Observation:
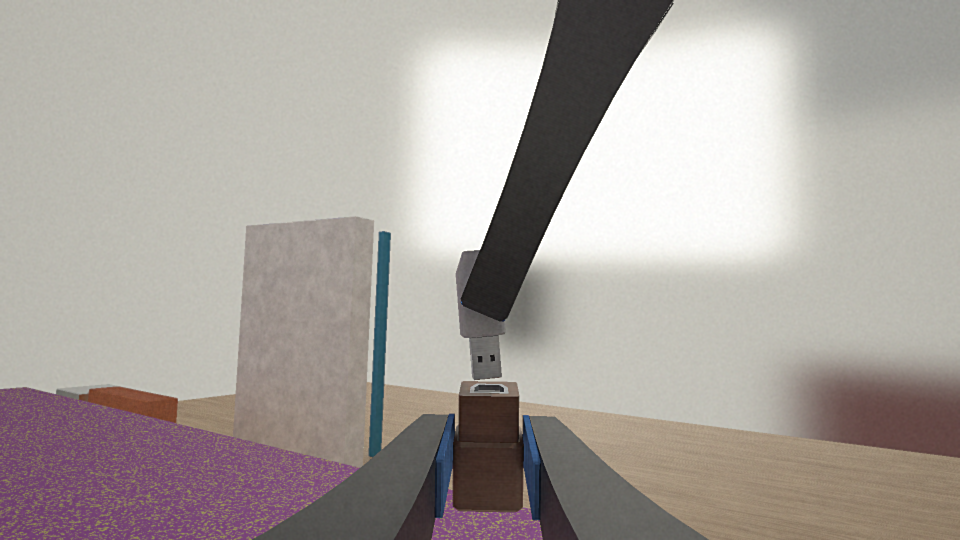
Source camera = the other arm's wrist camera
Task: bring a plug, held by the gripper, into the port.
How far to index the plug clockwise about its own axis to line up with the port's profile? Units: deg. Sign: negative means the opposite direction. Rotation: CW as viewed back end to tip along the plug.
+9
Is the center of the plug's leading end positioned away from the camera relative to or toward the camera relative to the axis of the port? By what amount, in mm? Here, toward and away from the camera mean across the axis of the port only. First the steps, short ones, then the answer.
Tip at (486, 377), port at (489, 388)
Gap along the axis ≈ 4.3 mm
Pushed straight in, it lands at (486, 392)
Its miss has a component of 3.7 px toward the camera
Scale that way ≈ 0.92 px/mm
Offset = 3.7 / 0.92 = 4.0 mm
=> 4.0 mm toward
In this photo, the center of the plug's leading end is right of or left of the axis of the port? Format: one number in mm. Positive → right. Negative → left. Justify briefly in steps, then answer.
Tip at (486, 377), port at (489, 388)
Gap along the axis ≈ 4.3 mm
Pushed straight in, it lands at (486, 392)
Its miss has a component of 3.1 px left
Scale that way ≈ 3.45 px/mm
Offset = 3.1 / 3.45 = 0.9 mm
=> -0.9
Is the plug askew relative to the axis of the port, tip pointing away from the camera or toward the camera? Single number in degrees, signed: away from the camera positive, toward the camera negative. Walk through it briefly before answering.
If it were straight, the plug would be seen about 76° from end-on
It's seen about 81° from end-on
Its back end leans 81 - 76 = 5° away from the camera, so its tip points toward the camera
=> -5
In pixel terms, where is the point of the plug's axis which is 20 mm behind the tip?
(480, 307)
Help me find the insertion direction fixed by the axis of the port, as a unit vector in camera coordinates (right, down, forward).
[-0.01, 1.00, 0.05]
